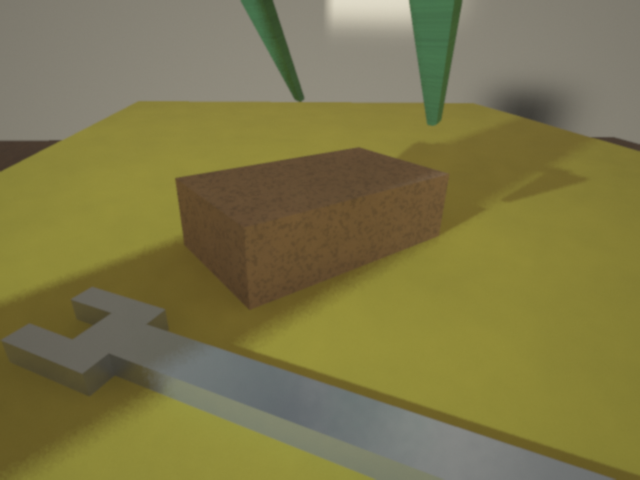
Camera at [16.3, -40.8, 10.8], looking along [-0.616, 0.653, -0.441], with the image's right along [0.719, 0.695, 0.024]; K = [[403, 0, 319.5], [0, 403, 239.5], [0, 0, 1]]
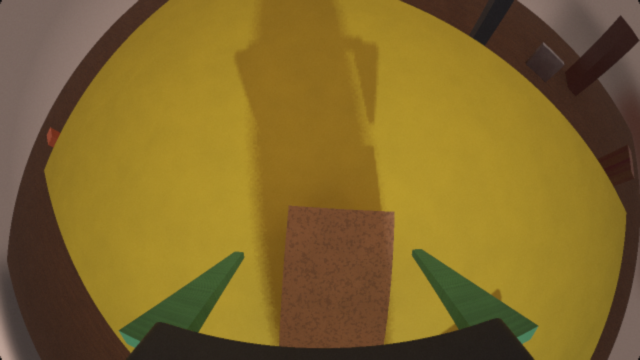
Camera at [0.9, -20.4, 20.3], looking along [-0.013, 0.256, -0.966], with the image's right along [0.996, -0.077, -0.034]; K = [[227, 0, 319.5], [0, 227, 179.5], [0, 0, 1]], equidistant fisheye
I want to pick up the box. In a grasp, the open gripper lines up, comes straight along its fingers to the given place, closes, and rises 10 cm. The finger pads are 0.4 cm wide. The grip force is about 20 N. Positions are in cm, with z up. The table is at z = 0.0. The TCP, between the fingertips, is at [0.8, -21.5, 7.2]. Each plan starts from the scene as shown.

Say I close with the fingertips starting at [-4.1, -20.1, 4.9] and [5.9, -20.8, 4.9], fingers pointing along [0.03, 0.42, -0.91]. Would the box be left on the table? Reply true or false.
true

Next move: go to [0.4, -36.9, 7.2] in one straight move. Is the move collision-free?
Yes

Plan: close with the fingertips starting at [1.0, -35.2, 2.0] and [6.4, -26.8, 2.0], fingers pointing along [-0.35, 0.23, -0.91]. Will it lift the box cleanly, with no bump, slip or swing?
No.

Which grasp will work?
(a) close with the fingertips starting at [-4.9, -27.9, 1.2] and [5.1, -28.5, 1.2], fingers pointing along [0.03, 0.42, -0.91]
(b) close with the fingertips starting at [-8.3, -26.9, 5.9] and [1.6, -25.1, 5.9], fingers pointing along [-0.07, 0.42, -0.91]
(a)
